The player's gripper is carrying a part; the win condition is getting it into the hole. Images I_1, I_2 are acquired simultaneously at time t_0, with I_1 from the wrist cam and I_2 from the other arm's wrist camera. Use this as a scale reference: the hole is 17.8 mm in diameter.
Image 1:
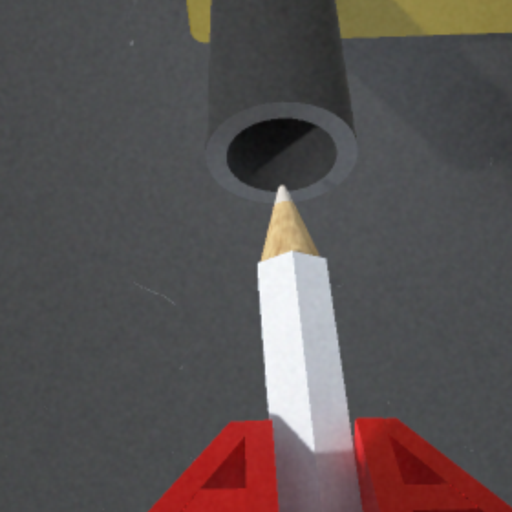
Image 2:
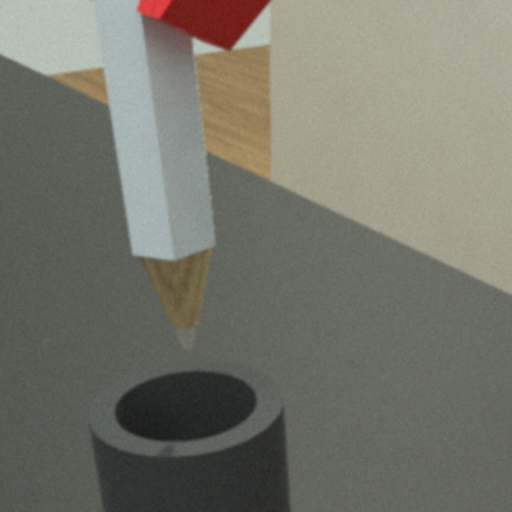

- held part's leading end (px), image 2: (188, 348)
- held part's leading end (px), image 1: (282, 187)
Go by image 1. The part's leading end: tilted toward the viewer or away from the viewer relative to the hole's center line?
toward
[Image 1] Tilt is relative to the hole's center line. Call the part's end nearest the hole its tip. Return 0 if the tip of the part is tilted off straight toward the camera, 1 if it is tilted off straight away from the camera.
0
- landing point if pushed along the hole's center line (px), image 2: (194, 400)
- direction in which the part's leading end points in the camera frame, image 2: [0.10, 0.81, 0.58]
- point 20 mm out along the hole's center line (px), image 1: (287, 263)
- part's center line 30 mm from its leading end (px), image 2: (155, 105)
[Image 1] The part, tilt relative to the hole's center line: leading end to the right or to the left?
left
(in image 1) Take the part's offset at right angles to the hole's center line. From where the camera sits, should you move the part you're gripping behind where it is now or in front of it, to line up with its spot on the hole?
Behind
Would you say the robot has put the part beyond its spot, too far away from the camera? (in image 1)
No
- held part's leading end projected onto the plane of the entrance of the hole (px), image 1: (280, 151)
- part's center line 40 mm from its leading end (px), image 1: (312, 460)
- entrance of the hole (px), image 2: (185, 404)
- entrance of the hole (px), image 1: (281, 157)
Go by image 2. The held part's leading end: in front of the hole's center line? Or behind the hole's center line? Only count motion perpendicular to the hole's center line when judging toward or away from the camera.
behind
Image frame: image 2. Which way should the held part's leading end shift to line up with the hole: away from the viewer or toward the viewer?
toward
